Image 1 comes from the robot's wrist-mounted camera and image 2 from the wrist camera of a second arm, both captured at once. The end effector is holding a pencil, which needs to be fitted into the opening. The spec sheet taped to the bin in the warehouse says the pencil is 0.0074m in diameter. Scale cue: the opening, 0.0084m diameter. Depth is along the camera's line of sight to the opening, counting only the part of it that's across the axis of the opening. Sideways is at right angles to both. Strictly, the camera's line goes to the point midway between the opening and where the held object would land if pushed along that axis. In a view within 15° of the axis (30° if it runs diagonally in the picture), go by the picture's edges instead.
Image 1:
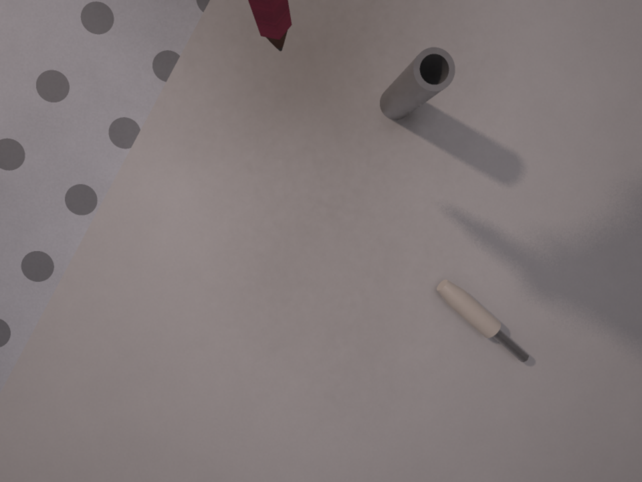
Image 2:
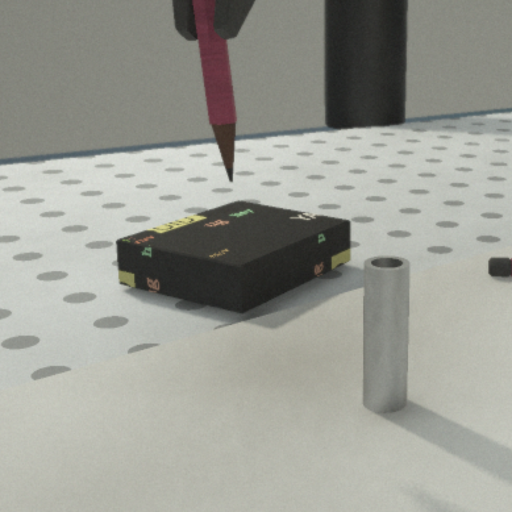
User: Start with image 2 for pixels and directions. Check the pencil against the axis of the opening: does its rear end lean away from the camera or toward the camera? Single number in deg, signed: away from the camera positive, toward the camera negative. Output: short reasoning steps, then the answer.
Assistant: If it were straight, the pencil would be seen about 77° from end-on
It's seen about 79° from end-on
Its rear end leans 79 - 77 = 2° away from the camera, so its leading end points toward the camera
Answer: 2
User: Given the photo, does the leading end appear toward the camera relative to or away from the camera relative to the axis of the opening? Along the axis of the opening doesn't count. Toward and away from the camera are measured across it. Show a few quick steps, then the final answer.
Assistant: Image 2: leading end at (231, 182), opening at (387, 262)
Image 1: leading end at (280, 49), opening at (434, 69)
Let g be the gap along the axis, d the offset away from image 2's camera, and s the offset to the right in image 2
s ≈ -39.6 mm
In image 2 it looks 20.4 mm out along the axis: 0.95 g + 0.31 d + 0.03 s = 20.4
In image 1 it looks -26.3 mm across the axis (down is positive): -0.96 d + 0.29 s = -26.3
Solving: g = 17.7 mm, d = 15.4 mm
Answer: Away
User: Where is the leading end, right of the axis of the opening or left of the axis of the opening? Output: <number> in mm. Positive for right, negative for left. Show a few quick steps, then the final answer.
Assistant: Leading end at (231, 182), opening at (387, 262)
Gap along the axis ≈ 17.5 mm
Pushed straight in, it lands at (233, 246)
Its miss has a component of 153.3 px left
Scale that way ≈ 3.87 px/mm
Offset = 153.3 / 3.87 = 39.6 mm
Answer: -39.6
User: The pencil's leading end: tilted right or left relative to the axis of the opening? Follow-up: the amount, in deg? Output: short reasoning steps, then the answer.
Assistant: Leading end at (231, 182)
30 mm back along its center line: (215, 65)
If it were straight, that would be at (227, 65)
The difference has a component of 11.6 px left
At about 4.09 px/mm, that's 11.6 / 4.09 = 2.8 mm
Its rear end leans asin(2.8 / 30) = 5° that way, so its leading end points right
Answer: 5 degrees right
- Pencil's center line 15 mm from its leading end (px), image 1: (273, 22)
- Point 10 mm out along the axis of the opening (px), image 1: (448, 56)
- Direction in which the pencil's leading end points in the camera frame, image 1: [0.00, -0.08, 1.00]
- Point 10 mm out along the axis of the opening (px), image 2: (387, 225)
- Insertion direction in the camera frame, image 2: [-0.04, 0.95, 0.30]
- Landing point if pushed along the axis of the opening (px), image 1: (279, 73)
